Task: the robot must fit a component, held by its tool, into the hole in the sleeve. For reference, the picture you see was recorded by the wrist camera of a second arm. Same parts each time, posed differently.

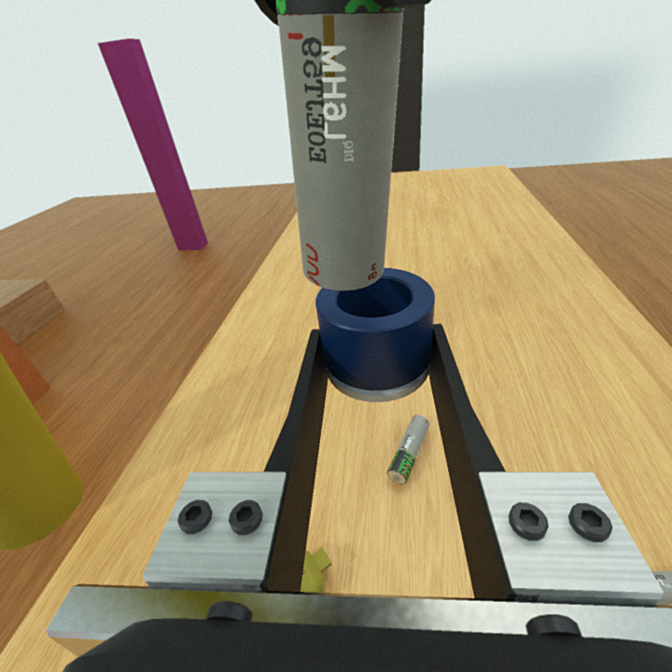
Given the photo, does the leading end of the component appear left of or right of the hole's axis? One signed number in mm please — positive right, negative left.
-6.9
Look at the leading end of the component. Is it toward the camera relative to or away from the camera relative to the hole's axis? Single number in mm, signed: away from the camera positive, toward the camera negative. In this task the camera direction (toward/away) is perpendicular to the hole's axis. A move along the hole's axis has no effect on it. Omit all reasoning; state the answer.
-6.2
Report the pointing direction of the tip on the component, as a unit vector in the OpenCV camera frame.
[0.02, 0.74, 0.67]
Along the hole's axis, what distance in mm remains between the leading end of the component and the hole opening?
11.4 mm

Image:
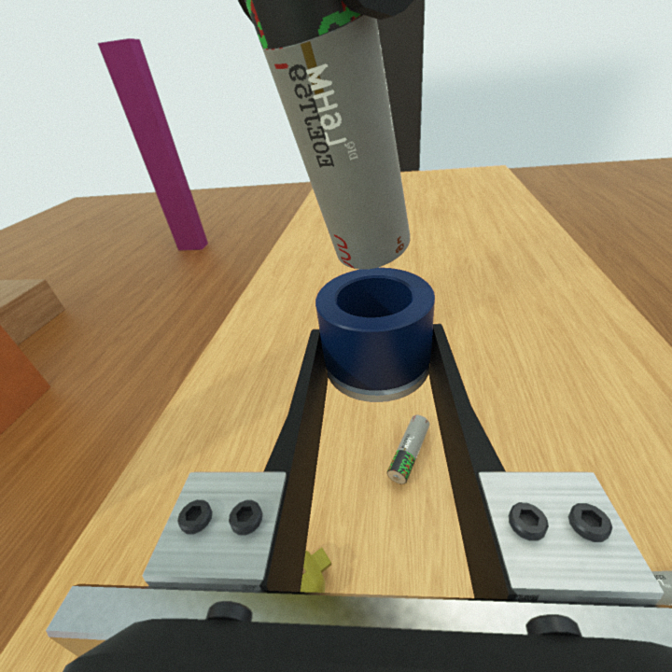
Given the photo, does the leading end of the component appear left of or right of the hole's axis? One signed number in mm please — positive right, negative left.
0.3
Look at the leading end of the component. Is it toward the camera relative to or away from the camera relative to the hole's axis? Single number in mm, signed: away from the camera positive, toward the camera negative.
3.2
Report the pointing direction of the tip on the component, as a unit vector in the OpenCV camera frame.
[0.27, 0.61, 0.74]
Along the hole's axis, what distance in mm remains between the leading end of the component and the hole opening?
12.3 mm

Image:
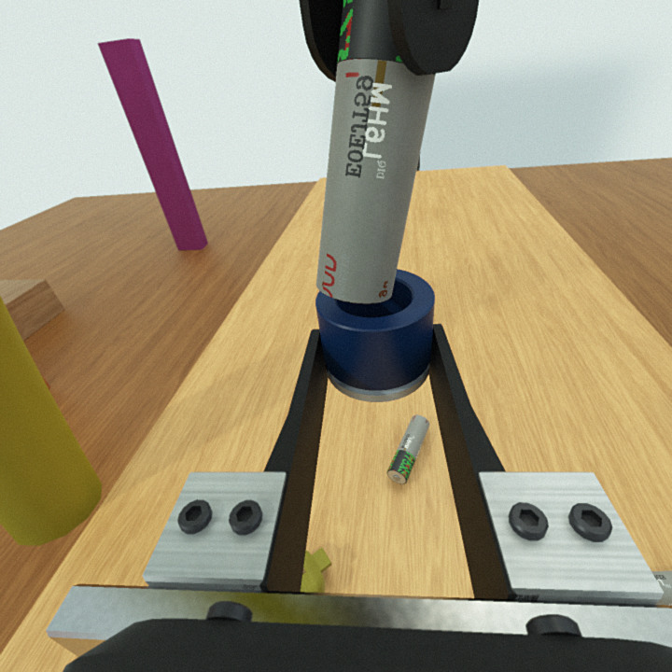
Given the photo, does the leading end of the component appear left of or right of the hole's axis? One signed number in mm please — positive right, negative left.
-4.9
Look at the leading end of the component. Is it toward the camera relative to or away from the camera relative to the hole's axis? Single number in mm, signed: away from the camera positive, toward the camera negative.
-4.7
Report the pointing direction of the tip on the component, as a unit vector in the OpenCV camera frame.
[-0.12, 0.89, 0.45]
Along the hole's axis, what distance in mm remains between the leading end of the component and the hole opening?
4.7 mm

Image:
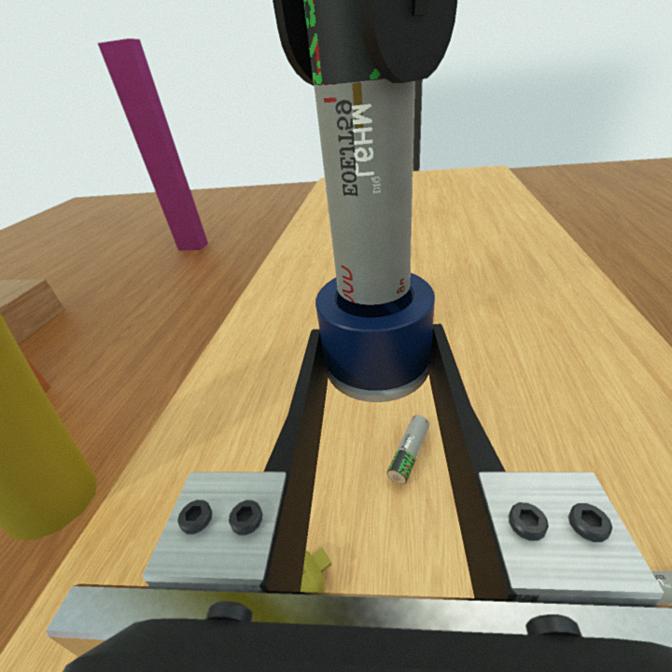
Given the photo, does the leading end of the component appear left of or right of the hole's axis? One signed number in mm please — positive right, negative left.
0.0
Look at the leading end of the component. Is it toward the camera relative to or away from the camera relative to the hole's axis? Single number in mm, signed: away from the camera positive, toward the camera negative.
0.0
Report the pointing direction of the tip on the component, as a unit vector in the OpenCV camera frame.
[0.10, 0.79, 0.60]
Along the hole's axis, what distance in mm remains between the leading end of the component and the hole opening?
2.6 mm

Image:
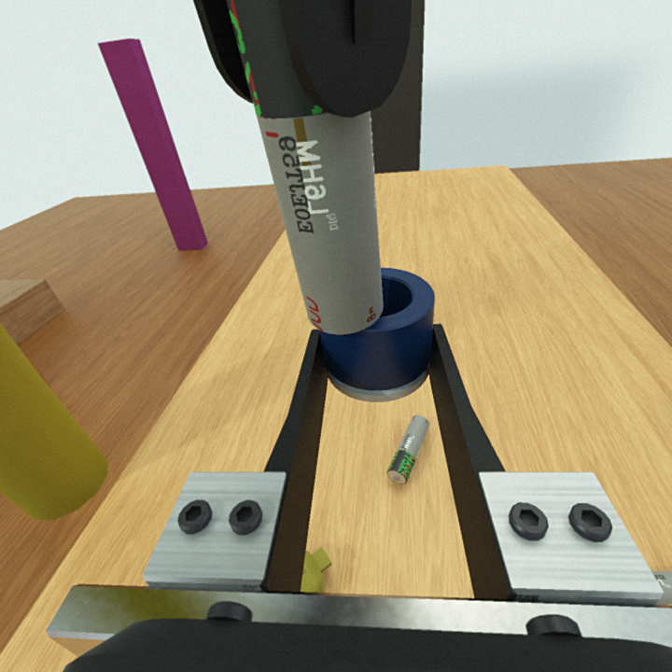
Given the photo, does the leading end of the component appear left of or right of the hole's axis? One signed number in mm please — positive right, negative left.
-7.4
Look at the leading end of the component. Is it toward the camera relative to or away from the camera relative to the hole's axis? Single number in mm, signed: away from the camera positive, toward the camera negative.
-7.3
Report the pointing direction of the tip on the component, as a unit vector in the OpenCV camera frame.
[0.13, 0.72, 0.68]
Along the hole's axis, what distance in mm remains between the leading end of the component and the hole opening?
1.1 mm

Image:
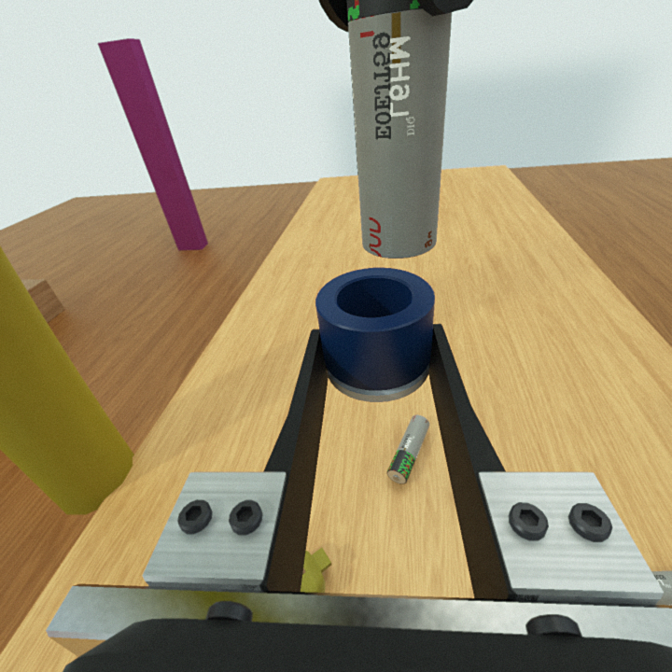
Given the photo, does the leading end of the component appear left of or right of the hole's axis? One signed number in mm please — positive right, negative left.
6.6
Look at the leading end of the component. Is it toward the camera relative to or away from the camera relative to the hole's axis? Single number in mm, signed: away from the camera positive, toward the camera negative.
6.5
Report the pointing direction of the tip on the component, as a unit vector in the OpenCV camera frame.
[0.10, 0.79, 0.60]
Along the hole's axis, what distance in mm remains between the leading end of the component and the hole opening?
10.8 mm

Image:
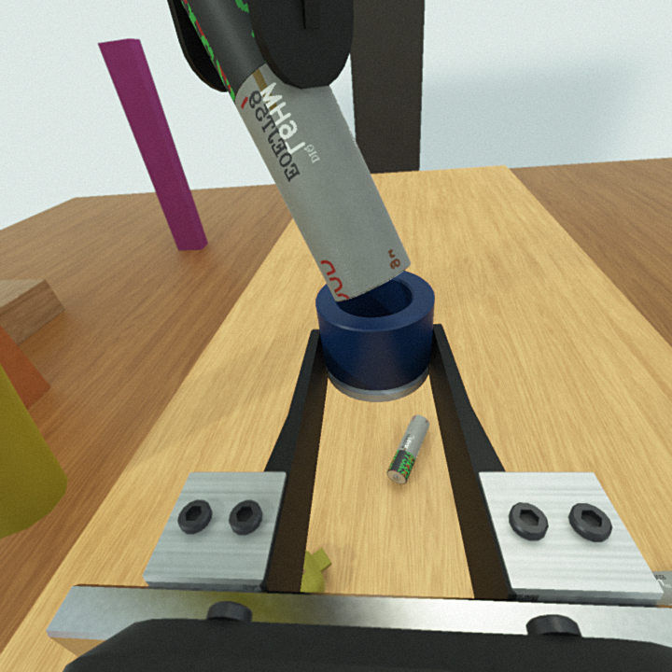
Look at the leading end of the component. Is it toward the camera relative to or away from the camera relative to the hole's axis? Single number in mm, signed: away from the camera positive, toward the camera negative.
-10.2
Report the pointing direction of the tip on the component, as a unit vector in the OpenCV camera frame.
[0.45, 0.87, 0.20]
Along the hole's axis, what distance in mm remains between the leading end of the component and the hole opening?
9.3 mm

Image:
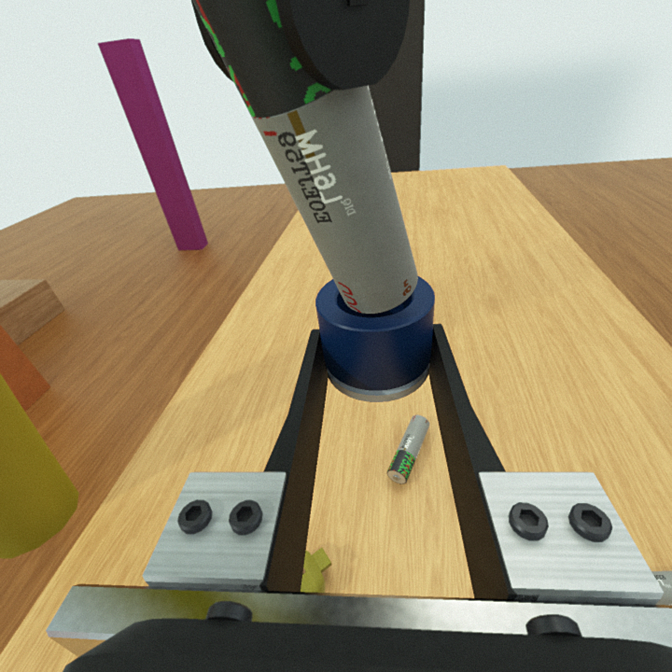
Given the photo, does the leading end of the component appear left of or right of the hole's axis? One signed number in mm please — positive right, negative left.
1.5
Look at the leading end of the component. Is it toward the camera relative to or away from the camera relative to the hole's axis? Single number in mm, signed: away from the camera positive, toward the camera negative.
-4.9
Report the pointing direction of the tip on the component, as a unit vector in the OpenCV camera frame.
[0.35, 0.60, 0.72]
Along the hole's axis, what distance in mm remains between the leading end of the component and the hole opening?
5.6 mm
